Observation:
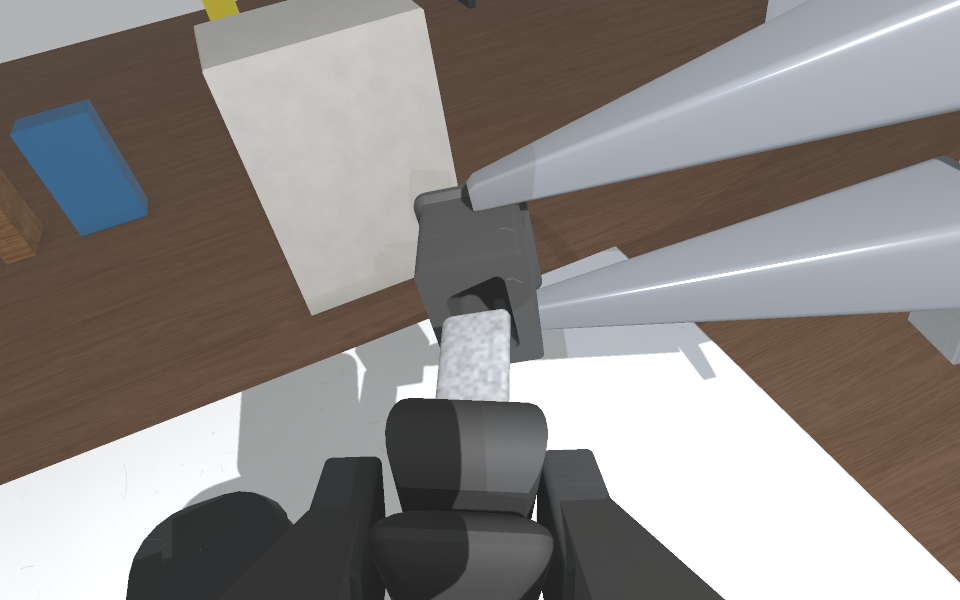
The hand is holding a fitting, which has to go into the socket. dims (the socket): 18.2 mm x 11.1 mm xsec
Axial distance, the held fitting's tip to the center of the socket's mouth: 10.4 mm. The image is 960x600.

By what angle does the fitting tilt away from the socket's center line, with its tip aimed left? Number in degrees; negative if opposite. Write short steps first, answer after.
Tip at [476, 338]
30 mm back along its center line: [466, 522]
If it were straight, that would be at [478, 503]
The difference has a component of 13.2 px left
At about 7.57 px/mm, that's 13.2 / 7.57 = 1.7 mm
Its back end leans asin(1.7 / 30) = 3° that way, so its tip points right
Answer: -3

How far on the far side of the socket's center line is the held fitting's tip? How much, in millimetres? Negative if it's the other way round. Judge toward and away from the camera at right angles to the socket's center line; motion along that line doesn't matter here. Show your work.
Tip at [476, 338], socket at [482, 318]
Gap along the axis ≈ 10.4 mm
Pushed straight in, it lands at [475, 296]
Its miss has a component of 21.4 px to the near side
Scale that way ≈ 4.12 px/mm
Offset = 21.4 / 4.12 = 5.2 mm
Answer: -5.2

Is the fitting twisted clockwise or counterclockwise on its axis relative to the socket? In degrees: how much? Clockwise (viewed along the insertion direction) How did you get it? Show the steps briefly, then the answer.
Across its tip, its midline runs from [445, 337] to [506, 339]
Matched to the socket, that would run from [446, 341] to [506, 336]
So it's rolled about 13° clockwise
Answer: 13° clockwise

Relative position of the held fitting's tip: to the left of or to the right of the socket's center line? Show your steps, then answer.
Tip at [476, 338], socket at [482, 318]
Gap along the axis ≈ 10.4 mm
Pushed straight in, it lands at [475, 296]
Its miss has a component of 6.6 px left
Scale that way ≈ 5.57 px/mm
Offset = 6.6 / 5.57 = 1.2 mm
Answer: left

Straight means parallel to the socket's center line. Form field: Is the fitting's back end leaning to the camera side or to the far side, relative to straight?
The back end leans 11° to the far side.

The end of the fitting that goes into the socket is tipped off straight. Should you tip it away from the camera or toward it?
away
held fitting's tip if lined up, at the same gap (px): [483, 360]
